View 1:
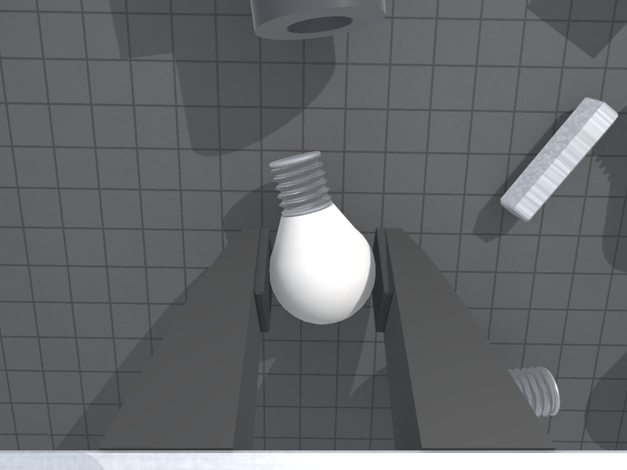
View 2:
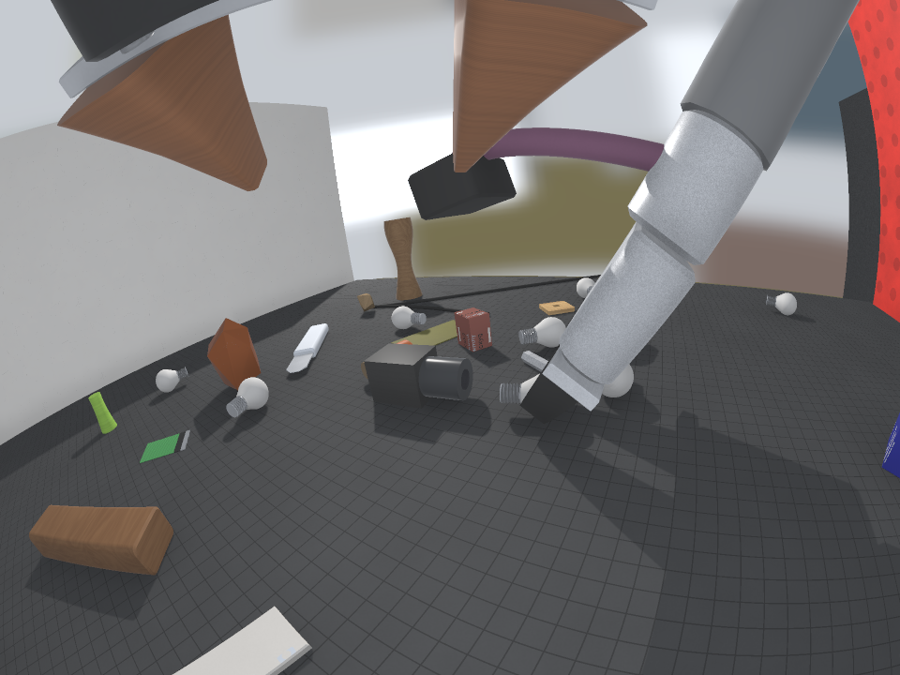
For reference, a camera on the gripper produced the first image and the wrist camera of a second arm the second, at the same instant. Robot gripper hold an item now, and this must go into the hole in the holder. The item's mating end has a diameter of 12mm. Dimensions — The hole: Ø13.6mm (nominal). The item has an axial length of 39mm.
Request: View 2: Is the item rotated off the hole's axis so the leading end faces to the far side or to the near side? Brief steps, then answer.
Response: If it were straight, the item would be seen about 74° from end-on
It's seen about 80° from end-on
Its tail end leans 80 - 74 = 6° to the far side, so its leading end points to the near side
Answer: Near side

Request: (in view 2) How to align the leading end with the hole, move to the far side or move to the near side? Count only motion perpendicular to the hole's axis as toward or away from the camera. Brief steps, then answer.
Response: View 2: leading end at (501, 393), hole at (465, 379)
View 1: leading end at (294, 156), hole at (319, 25)
Let g be the gap along the axis, d the offset away from view 2's camera, and s the offset downward in view 2
s ≈ 6.3 mm
In view 2 it looks 21.2 mm out along the axis: 0.93 g + 0.37 d - 0.01 s = 21.2
In view 1 it looks -8.5 mm across the axis (right is positive): 0.85 d - 0.53 s = -8.5
Solving: g = 25.3 mm, d = -6.1 mm
Answer: Far side

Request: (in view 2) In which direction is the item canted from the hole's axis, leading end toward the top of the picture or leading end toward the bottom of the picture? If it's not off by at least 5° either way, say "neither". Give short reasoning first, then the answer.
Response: Leading end at (501, 393)
10 mm back along its center line: (518, 393)
If it were straight, that would be at (518, 394)
The difference has a component of 1.0 px toward the top of the picture
At about 1.76 px/mm, that's 1.0 / 1.76 = 0.6 mm
Its tail end leans asin(0.6 / 10) = 3° that way, so its leading end points toward the bottom of the picture
Answer: neither

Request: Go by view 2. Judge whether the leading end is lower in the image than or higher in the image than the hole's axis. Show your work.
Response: Leading end at (501, 393), hole at (465, 379)
Gap along the axis ≈ 25.4 mm
Pushed straight in, it lands at (460, 389)
Its miss has a component of 10.3 px toward the bottom of the picture
Scale that way ≈ 1.64 px/mm
Offset = 10.3 / 1.64 = 6.3 mm
Answer: Lower
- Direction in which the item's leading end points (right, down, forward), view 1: [-0.23, -0.95, -0.23]
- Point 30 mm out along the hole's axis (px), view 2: (512, 383)
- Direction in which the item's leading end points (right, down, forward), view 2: [-0.94, 0.01, 0.34]
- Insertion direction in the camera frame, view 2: [-0.90, -0.03, 0.44]
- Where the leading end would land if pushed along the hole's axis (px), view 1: (278, 33)
